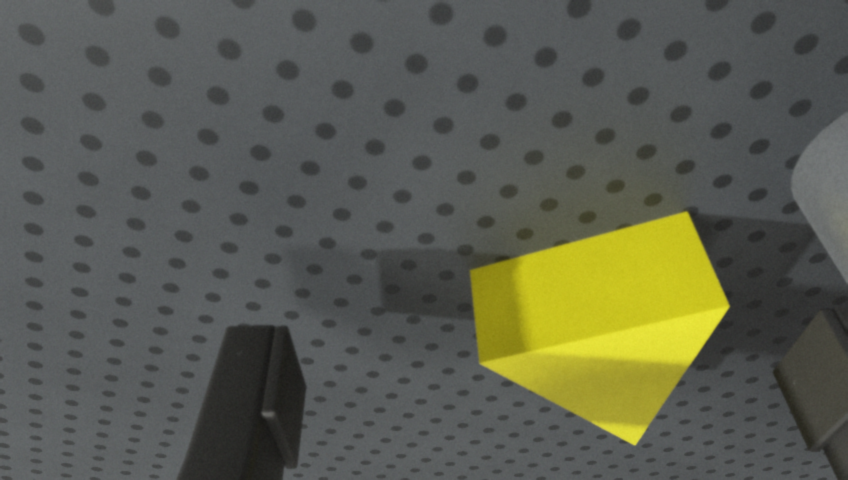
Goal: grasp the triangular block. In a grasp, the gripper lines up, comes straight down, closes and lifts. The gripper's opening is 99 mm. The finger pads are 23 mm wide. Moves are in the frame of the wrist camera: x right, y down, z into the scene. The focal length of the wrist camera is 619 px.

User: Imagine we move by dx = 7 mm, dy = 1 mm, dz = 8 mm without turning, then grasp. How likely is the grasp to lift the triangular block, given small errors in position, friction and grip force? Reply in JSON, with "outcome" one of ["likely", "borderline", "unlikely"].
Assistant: {"outcome": "likely"}

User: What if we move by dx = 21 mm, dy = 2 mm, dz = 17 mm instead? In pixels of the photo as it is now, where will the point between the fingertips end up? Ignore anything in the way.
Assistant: (621, 342)

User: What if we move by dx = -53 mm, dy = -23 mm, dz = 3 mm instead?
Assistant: (282, 235)
